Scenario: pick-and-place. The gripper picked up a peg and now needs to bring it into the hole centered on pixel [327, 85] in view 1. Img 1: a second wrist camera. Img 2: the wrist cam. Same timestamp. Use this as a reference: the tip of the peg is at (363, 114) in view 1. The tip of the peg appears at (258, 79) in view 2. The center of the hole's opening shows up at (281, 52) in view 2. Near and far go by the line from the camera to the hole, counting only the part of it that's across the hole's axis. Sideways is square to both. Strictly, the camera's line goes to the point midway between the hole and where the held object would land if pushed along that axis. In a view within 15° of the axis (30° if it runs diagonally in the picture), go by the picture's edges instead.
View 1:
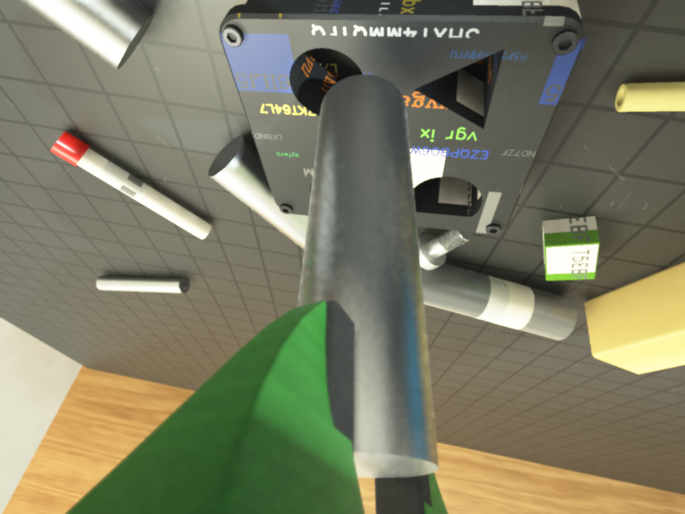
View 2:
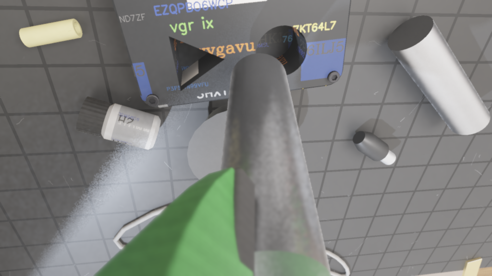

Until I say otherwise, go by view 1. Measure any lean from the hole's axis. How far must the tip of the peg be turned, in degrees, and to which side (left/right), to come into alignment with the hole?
8 degrees, right
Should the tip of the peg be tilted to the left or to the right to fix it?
The tip should be tilted to the right.
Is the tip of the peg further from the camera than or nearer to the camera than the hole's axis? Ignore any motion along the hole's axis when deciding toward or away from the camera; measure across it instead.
Nearer
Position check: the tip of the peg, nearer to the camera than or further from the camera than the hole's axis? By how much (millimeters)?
8.5 mm nearer
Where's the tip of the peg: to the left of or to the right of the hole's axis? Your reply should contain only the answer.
Right
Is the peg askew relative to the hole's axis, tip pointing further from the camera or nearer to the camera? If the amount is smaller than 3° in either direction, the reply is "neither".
Further
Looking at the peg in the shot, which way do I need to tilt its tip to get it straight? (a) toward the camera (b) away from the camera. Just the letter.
a
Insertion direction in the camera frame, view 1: [0.19, -0.83, 0.53]
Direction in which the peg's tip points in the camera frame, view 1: [0.04, -0.81, 0.59]
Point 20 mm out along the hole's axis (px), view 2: (293, 68)
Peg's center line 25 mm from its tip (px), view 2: (260, 111)
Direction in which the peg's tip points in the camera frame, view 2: [0.01, -0.60, 0.80]
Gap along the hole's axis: 18.2 mm
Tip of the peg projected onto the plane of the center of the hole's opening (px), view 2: (251, 64)
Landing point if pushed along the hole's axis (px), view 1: (372, 75)
